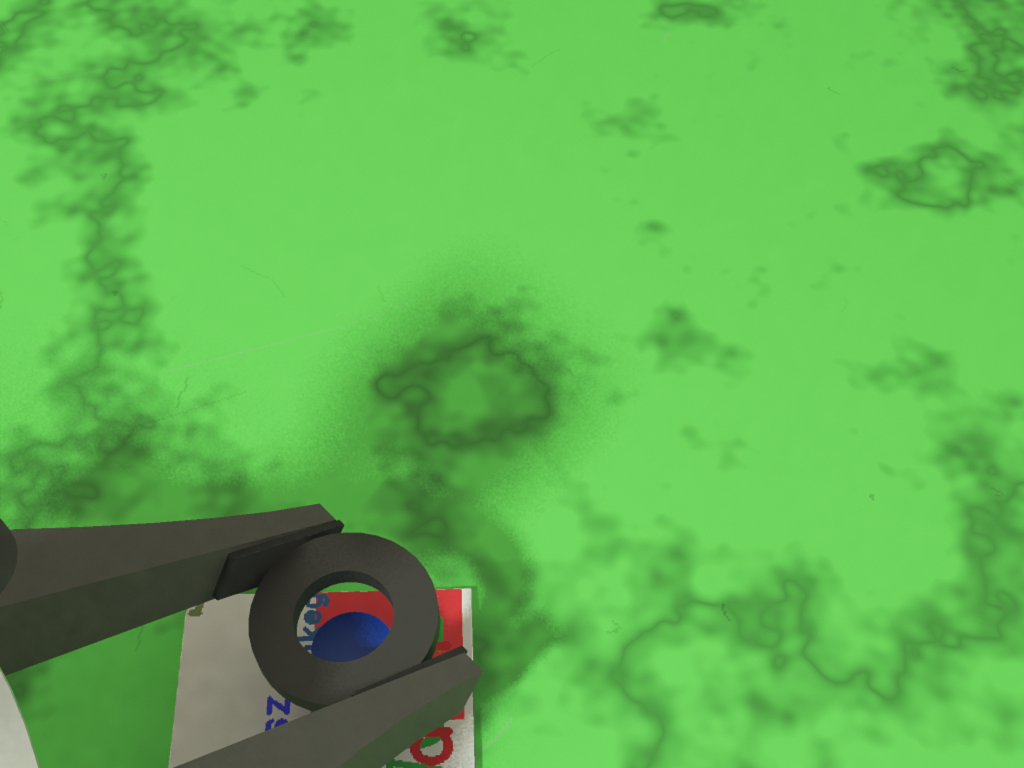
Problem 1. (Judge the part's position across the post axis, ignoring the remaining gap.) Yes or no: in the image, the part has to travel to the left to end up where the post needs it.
No
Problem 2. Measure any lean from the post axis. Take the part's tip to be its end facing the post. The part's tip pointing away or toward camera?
away
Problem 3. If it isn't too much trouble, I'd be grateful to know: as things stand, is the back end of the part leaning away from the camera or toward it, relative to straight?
Toward
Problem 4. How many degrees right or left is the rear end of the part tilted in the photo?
3° left.
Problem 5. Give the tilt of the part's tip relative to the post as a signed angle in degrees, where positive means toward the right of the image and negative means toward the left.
+3°
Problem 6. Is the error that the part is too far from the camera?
Yes
